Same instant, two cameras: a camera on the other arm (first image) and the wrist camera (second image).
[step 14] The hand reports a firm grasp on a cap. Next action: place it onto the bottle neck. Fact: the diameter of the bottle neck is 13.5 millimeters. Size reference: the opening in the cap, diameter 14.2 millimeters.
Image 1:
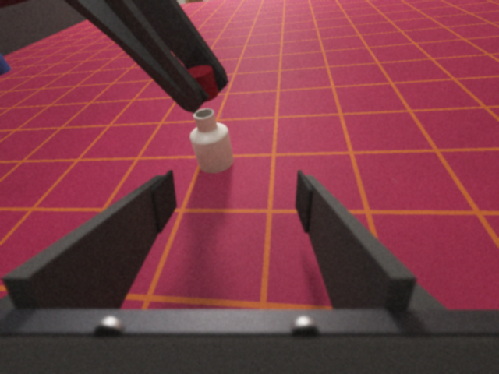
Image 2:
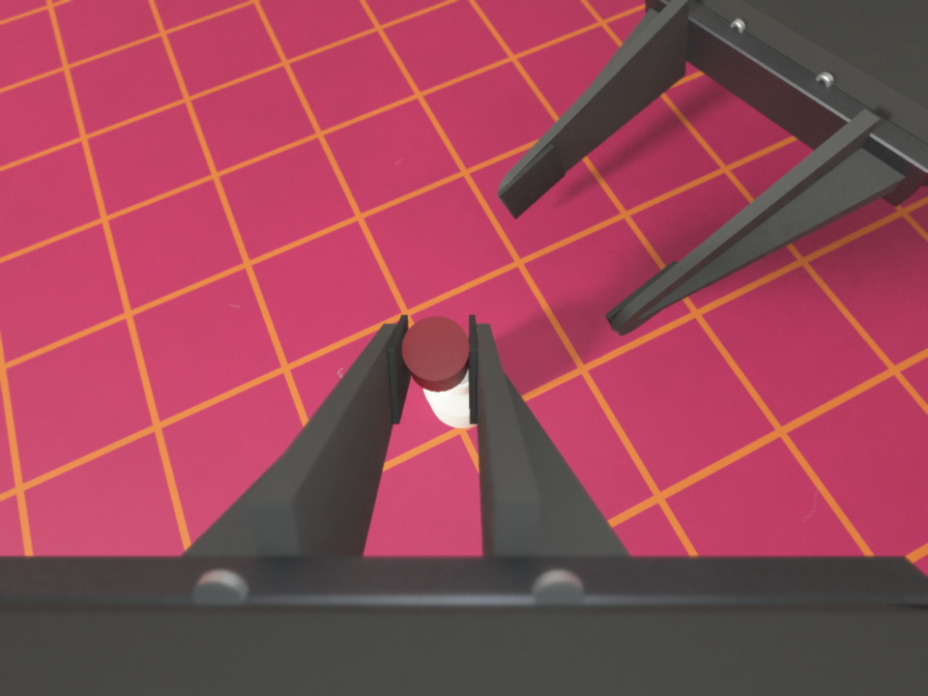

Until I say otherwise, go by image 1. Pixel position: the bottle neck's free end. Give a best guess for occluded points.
(203, 113)

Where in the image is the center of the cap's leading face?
(204, 96)

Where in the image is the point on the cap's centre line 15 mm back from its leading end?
(197, 72)

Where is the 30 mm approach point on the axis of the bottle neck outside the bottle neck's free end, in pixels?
(190, 64)

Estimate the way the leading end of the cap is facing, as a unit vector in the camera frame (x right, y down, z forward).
[0.15, 0.70, 0.70]

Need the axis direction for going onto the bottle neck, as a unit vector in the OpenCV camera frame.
[0.11, 0.71, 0.69]

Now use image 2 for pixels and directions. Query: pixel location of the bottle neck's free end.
(458, 367)

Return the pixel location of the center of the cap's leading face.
(438, 362)

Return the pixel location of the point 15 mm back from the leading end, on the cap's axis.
(435, 348)

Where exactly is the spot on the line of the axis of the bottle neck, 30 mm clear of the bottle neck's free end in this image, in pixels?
(452, 334)

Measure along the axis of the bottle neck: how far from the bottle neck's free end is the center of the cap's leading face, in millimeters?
8.7 mm

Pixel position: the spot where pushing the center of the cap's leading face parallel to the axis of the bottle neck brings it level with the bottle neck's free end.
(441, 370)

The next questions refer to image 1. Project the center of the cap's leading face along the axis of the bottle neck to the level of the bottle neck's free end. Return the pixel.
(207, 109)

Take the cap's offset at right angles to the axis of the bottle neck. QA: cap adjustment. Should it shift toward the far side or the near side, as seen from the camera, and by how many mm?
Near side, 4.5 mm

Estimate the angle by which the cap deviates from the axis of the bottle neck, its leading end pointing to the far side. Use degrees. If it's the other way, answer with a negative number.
0

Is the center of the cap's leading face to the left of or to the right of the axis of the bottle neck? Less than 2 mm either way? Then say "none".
right

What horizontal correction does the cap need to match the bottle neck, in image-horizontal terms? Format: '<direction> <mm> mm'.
left 3.2 mm

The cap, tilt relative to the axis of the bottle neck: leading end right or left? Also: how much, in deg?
right, 2°

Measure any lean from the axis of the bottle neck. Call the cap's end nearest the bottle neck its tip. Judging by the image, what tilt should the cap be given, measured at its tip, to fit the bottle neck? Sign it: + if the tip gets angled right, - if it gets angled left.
-2°
